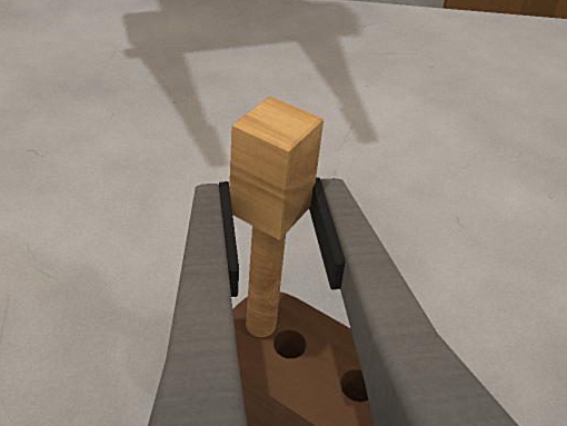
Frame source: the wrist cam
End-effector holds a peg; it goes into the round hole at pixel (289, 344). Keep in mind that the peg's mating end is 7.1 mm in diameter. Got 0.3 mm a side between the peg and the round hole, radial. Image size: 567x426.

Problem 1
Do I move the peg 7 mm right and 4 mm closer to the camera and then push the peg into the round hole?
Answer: Yes. It's already straight, so go ahead.
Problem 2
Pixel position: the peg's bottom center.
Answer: [261, 324]
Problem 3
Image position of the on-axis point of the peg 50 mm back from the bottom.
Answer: [275, 157]
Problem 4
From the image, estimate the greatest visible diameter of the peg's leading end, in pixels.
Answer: 30 px
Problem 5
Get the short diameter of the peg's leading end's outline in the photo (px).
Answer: 25 px
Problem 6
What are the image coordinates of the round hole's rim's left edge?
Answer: [273, 342]
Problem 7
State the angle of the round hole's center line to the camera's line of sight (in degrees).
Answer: 36°
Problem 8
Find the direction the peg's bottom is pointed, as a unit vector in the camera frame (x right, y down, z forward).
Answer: [-0.07, 0.83, 0.56]
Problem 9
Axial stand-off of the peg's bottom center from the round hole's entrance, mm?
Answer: 1 mm
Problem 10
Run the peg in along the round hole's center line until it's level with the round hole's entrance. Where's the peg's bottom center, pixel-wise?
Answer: [260, 326]
